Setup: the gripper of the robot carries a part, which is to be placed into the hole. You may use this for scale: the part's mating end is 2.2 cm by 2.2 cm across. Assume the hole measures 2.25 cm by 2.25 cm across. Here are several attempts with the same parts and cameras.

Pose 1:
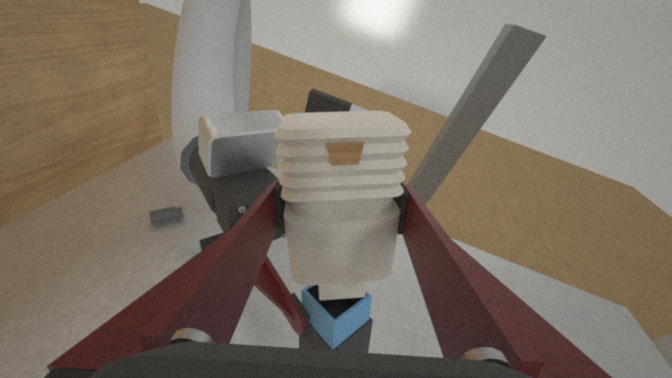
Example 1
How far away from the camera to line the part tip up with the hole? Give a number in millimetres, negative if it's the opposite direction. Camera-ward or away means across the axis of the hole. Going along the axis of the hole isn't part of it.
-2
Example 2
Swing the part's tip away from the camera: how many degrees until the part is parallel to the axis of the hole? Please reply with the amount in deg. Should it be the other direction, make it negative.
-2
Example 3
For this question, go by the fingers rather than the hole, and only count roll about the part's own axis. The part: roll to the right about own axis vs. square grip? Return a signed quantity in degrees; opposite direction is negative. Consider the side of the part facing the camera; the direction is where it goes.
7
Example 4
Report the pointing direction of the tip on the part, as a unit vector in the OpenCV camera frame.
[0.02, 0.90, 0.44]
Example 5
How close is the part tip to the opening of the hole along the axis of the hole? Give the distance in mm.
6 mm

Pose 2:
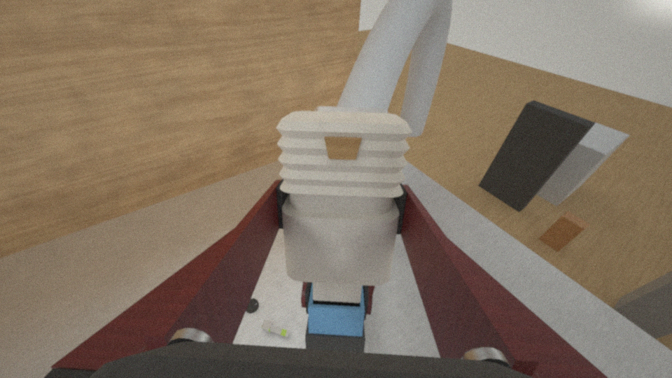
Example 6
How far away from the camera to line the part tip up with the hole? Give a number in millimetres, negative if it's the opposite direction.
0
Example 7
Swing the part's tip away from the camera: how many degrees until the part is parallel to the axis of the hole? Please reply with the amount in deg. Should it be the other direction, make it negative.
0
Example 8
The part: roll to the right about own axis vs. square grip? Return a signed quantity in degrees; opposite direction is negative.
0
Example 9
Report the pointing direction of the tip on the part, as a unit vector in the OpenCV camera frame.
[-0.02, 0.92, 0.39]
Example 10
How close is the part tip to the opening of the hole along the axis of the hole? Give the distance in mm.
2 mm

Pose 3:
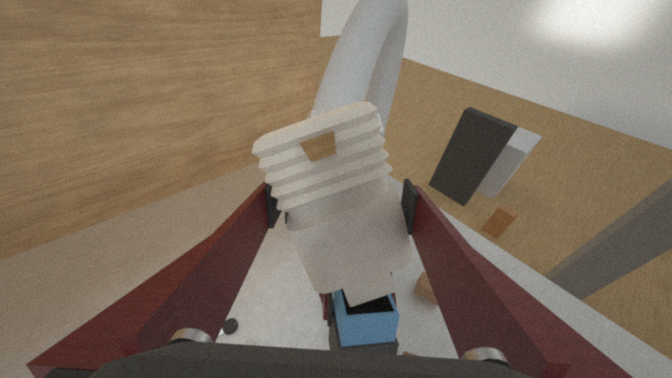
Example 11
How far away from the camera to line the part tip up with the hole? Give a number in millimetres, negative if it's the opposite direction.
-2
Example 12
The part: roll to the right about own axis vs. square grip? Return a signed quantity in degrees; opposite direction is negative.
9
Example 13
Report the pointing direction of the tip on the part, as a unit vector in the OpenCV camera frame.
[0.31, 0.89, 0.33]
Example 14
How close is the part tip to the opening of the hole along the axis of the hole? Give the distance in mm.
5 mm

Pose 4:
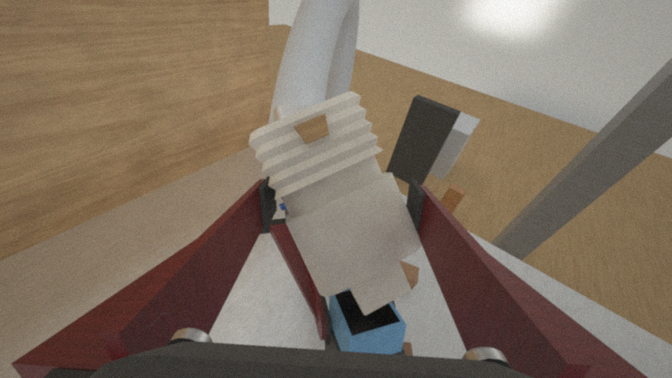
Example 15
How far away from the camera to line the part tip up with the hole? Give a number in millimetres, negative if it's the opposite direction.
-3
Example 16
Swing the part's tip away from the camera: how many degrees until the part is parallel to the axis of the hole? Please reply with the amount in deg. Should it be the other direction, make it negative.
11
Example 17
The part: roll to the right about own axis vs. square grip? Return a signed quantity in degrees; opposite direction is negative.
13
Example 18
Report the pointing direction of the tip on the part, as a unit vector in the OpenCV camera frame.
[0.41, 0.91, 0.09]
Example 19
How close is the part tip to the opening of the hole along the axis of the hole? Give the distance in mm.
8 mm

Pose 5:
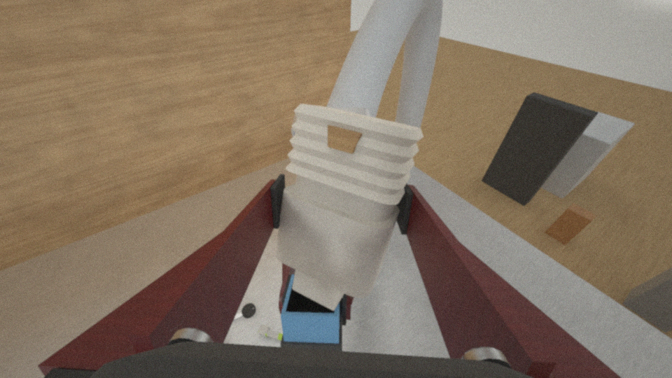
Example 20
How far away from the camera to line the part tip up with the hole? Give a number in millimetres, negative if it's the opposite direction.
0
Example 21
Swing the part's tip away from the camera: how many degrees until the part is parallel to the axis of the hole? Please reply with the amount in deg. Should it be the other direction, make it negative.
2
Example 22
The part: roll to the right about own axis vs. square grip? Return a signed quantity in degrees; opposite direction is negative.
-21
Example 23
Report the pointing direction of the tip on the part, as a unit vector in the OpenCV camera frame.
[-0.20, 0.92, 0.33]
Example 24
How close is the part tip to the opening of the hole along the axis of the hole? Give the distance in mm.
3 mm

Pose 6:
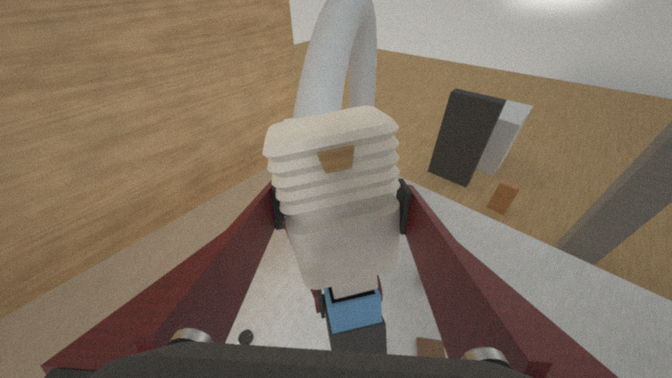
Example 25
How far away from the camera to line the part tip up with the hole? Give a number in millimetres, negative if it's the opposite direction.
0
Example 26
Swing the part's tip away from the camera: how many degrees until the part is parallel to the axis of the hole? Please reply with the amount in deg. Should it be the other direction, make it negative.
-9
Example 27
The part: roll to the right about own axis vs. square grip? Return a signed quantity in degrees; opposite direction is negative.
13
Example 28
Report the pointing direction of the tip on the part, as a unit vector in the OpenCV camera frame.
[0.15, 0.86, 0.49]
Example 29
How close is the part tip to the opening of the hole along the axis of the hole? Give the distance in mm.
3 mm

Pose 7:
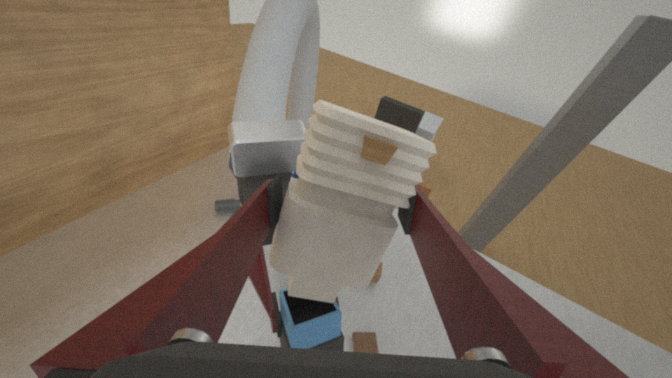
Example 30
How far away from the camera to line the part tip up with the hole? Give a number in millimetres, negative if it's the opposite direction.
3
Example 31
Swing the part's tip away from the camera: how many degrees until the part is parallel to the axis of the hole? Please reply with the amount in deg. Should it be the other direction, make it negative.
0
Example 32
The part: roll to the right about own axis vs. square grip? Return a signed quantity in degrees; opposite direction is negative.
10
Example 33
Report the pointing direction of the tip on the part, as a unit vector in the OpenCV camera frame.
[-0.32, 0.88, 0.34]
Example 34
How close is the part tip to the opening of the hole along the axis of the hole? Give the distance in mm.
15 mm

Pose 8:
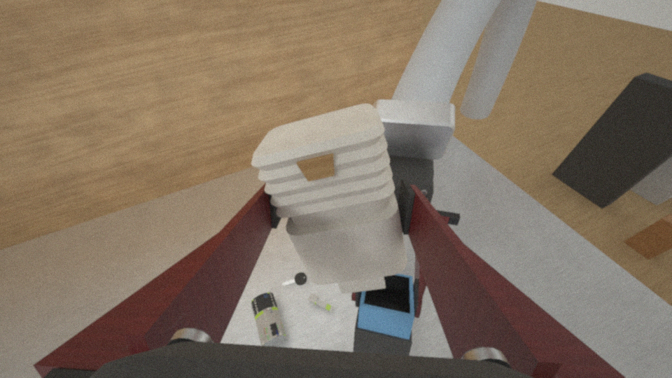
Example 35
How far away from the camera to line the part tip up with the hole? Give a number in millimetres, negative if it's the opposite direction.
-1
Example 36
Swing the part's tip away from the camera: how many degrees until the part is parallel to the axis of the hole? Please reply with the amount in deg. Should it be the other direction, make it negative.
-7
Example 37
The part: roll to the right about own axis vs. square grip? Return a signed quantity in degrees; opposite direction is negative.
1
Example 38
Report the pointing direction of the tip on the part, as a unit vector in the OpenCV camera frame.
[0.27, 0.81, 0.51]
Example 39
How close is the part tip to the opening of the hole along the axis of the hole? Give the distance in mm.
7 mm
